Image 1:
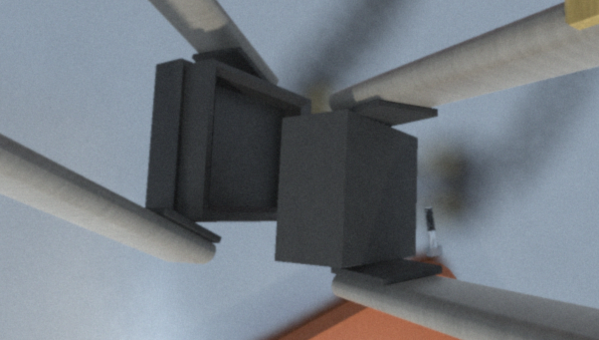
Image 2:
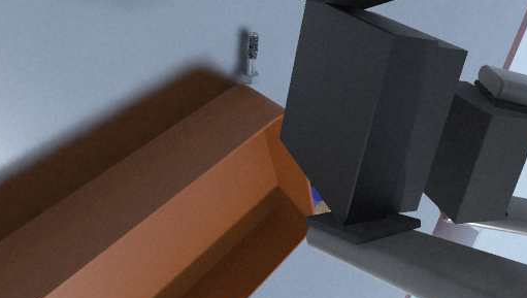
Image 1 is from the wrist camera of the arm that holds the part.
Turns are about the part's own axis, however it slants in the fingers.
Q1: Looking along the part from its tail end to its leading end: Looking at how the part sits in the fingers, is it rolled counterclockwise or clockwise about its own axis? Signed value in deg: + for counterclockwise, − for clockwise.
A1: -5
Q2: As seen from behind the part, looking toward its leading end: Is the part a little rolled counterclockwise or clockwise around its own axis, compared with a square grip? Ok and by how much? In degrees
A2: clockwise, 5°
